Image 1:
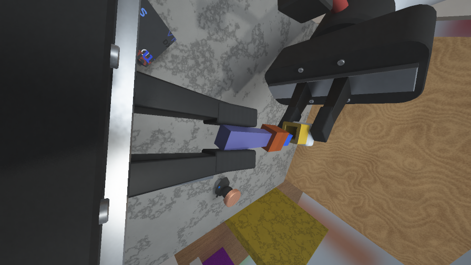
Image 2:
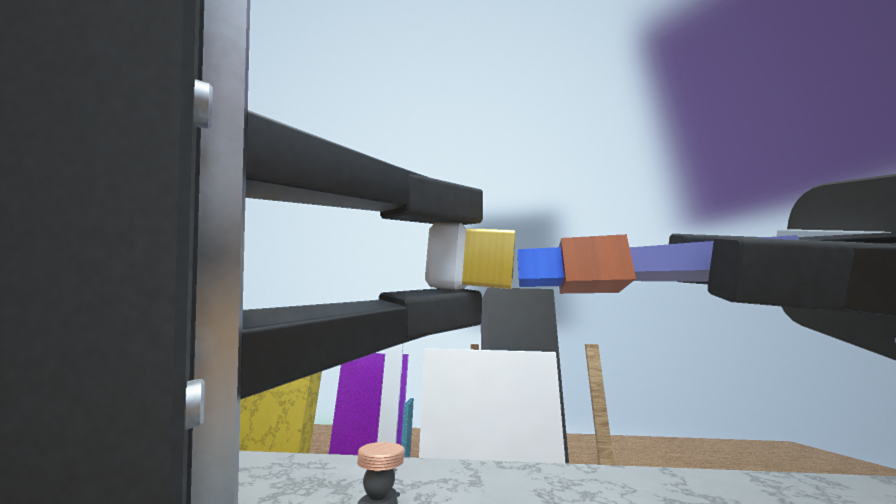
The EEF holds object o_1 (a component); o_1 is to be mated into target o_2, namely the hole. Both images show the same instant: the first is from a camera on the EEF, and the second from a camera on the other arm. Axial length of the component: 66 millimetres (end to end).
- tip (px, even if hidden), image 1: (285, 137)
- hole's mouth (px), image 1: (290, 132)
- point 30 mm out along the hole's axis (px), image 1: (265, 129)
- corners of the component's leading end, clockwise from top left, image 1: (283, 130), (292, 135), (287, 145), (279, 139)
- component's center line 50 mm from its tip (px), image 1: (243, 137)
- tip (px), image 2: (518, 268)
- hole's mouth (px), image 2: (513, 261)
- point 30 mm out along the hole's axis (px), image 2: (628, 268)
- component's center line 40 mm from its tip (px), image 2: (668, 263)
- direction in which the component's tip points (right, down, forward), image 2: [-0.97, 0.05, 0.22]
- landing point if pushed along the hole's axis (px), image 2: (513, 268)
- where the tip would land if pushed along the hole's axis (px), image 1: (286, 137)
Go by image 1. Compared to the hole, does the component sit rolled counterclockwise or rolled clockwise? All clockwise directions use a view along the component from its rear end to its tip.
clockwise
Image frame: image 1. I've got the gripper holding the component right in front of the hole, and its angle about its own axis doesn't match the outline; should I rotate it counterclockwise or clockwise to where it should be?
Rotate it 16° counterclockwise.
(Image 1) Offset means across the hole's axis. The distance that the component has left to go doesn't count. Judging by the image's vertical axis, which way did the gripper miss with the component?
Down
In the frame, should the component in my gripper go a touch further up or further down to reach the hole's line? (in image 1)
up
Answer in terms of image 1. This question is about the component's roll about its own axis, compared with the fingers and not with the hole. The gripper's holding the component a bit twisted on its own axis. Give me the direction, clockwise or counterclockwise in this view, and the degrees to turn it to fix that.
Counterclockwise, 27°
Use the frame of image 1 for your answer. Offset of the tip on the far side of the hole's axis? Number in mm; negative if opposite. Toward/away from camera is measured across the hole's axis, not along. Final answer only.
+2.5
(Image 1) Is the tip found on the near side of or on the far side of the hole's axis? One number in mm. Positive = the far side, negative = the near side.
+2.5
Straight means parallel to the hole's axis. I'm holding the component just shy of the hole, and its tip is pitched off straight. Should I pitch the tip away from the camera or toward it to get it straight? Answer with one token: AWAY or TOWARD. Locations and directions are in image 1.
TOWARD
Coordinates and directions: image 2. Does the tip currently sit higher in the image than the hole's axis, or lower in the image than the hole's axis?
lower
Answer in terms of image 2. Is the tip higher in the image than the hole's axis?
no
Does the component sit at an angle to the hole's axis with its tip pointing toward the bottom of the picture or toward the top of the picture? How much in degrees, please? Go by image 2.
down, 6°
